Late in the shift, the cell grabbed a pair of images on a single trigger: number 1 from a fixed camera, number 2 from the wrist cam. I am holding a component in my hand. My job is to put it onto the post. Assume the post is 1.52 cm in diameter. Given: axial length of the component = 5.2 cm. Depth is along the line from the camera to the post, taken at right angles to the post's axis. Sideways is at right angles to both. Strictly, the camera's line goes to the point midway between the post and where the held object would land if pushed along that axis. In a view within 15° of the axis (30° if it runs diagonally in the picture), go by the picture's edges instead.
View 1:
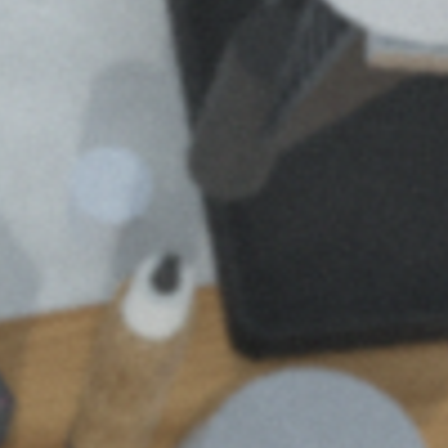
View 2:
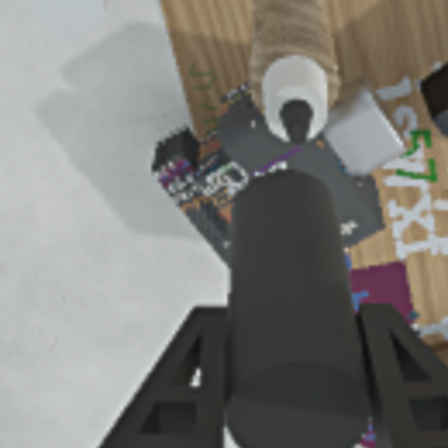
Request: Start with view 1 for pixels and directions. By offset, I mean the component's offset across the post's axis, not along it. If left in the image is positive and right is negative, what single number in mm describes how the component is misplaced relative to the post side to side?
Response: -3.8 mm
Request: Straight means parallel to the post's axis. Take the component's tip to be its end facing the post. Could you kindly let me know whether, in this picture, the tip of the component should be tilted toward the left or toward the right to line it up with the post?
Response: The tip should be tilted toward the right.
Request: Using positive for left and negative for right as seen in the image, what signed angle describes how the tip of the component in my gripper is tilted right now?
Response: 2°
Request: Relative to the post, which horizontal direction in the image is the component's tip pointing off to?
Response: Left
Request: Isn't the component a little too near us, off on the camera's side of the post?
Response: No
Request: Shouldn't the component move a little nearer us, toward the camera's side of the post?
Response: Yes
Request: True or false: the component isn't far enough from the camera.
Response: False
